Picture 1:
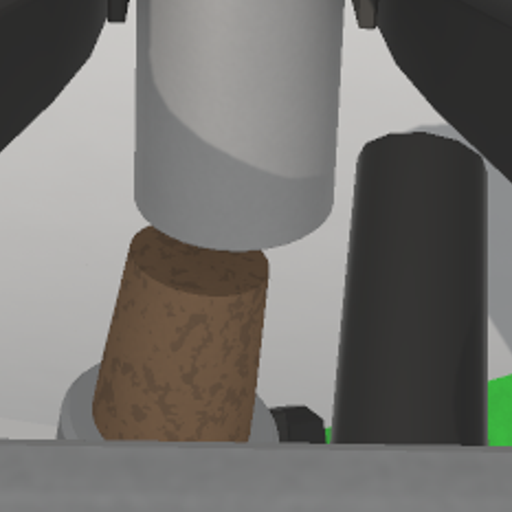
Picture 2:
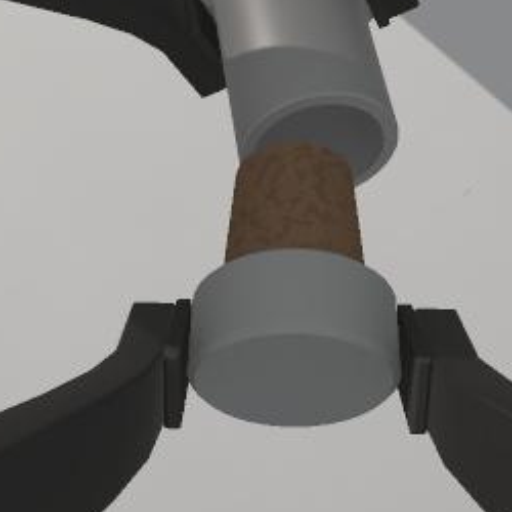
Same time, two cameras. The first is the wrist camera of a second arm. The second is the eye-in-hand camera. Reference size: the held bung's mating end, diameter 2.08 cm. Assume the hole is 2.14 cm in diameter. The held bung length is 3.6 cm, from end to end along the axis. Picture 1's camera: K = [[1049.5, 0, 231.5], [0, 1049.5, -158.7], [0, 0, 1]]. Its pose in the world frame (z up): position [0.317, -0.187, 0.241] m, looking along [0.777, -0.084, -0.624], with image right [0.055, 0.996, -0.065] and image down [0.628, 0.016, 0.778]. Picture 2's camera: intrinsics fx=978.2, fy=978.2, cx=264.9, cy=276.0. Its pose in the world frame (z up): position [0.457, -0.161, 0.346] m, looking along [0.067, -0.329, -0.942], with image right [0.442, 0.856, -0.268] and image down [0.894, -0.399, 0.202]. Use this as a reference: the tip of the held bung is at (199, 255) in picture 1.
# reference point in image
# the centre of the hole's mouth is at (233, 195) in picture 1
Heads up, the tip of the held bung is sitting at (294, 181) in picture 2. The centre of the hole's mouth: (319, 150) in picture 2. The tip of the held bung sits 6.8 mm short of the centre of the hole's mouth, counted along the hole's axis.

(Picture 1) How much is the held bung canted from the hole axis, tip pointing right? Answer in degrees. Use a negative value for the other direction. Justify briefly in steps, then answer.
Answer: Tip at (199, 255)
20 mm back along its center line: (174, 396)
If it were straight, that would be at (196, 390)
The difference has a component of 20.9 px left
At about 7.53 px/mm, that's 20.9 / 7.53 = 2.8 mm
Its tail end leans asin(2.8 / 20) = 8° that way, so its tip points right
Final answer: 8

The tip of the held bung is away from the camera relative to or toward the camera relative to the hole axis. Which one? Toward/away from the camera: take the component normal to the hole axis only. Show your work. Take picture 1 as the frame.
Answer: Picture 1: tip at (199, 255), hole at (233, 195)
Picture 2: tip at (294, 181), hole at (319, 150)
Let g be the gap along the axis, d the offset away from picture 1's camera, and s the offset to the right in picture 1
s ≈ -4.2 mm
In picture 1 it looks 7.6 mm out along the axis: 0.86 g - 0.5 d - 0.01 s = 7.6
In picture 2 it looks 3.7 mm out along the axis: 0.77 g + 0.61 d - 0.15 s = 3.7
Solving: g = 6.8 mm, d = -3.5 mm
Final answer: Toward

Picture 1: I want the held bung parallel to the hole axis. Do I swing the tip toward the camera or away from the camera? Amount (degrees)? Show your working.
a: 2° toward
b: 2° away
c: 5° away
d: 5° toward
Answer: Tip at (199, 255)
20 mm back along its center line: (174, 396)
If it were straight, that would be at (196, 390)
The difference has a component of 8.5 px toward the camera
At about 5.4 px/mm, that's 8.5 / 5.4 = 1.6 mm
Its tail end leans asin(1.6 / 20) = 5° that way, so its tip points away from the camera
Final answer: d
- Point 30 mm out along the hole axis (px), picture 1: (226, 394)
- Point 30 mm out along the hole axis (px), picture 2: (355, 307)
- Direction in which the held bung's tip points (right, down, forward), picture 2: [0.02, -0.83, 0.56]
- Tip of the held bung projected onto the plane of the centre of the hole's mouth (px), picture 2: (287, 148)
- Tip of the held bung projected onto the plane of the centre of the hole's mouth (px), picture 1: (201, 208)

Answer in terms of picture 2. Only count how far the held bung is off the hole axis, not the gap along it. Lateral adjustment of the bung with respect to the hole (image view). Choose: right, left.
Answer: Right

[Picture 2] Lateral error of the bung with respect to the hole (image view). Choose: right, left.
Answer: Left

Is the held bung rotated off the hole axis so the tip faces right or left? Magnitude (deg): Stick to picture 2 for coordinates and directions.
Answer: Right, 9°

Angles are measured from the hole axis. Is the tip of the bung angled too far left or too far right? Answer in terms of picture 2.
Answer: Too far right
